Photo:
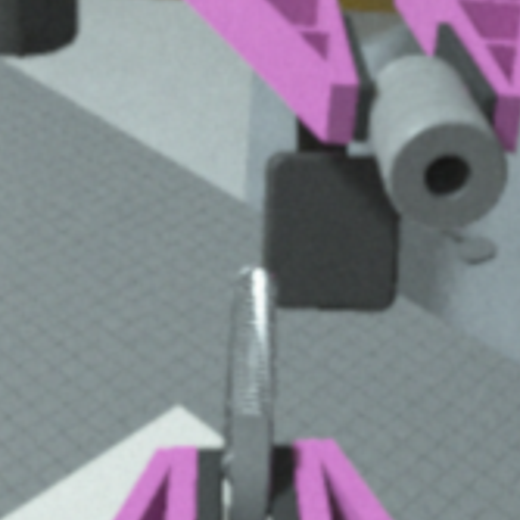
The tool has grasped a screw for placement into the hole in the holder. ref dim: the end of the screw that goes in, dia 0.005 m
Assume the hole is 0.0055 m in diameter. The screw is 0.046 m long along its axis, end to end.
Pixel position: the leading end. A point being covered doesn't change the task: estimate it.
[254, 284]
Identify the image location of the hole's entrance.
[447, 176]
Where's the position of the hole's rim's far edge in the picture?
[451, 199]
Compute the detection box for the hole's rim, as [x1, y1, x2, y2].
[422, 153, 472, 199]
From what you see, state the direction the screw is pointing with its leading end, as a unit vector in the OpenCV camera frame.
[0.04, -0.47, 0.88]
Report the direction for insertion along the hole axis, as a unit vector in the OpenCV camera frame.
[0.01, -0.40, 0.91]
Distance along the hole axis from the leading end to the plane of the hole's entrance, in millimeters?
2.4 mm
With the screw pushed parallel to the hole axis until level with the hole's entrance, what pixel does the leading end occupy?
[254, 274]
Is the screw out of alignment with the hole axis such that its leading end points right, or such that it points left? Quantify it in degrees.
Right, 2°
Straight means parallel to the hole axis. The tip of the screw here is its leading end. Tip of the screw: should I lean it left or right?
Left.
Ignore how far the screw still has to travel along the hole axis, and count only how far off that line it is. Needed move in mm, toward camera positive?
7.3 mm
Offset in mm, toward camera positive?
-7.3 mm
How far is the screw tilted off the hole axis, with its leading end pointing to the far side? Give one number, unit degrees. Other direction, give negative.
-4
